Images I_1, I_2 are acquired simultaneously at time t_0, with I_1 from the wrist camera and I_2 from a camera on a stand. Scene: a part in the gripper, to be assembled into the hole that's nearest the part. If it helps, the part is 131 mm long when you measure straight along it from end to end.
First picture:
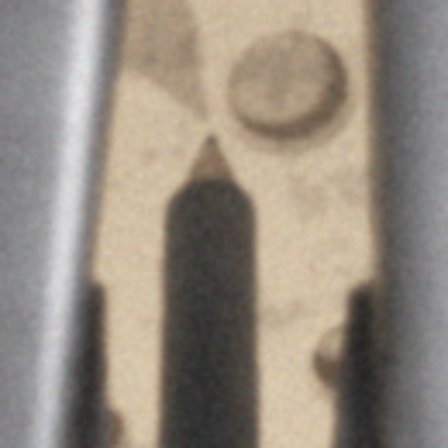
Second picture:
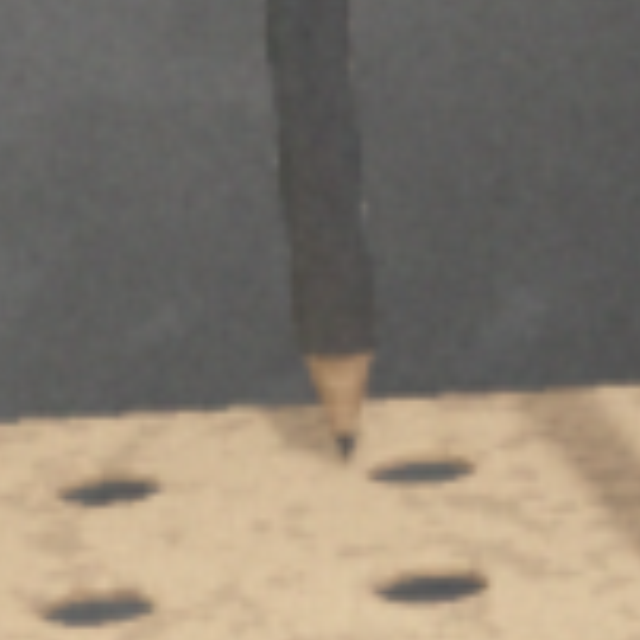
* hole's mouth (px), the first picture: [287, 93]
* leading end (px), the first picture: [211, 136]
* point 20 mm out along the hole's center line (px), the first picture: [291, 252]
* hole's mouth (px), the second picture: [421, 463]
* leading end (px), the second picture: [347, 459]
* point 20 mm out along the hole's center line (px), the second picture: [402, 245]
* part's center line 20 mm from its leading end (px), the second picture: [327, 239]
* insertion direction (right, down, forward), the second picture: [0.00, 0.87, 0.49]
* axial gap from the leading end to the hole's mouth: 0.0012 m
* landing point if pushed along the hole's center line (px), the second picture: [348, 472]
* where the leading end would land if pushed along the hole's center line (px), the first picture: [211, 127]
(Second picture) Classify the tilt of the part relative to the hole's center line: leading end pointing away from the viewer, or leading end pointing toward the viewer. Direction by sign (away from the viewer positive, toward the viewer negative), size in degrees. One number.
0.4
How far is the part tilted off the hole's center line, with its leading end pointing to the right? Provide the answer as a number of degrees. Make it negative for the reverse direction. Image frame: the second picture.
-0.2
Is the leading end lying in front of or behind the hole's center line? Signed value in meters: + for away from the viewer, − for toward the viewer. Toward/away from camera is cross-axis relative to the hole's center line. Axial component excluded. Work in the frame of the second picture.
-0.0010
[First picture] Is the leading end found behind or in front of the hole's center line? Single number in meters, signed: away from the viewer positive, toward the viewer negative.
0.0027
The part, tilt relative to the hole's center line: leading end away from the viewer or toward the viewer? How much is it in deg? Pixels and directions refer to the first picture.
0.3 degrees toward
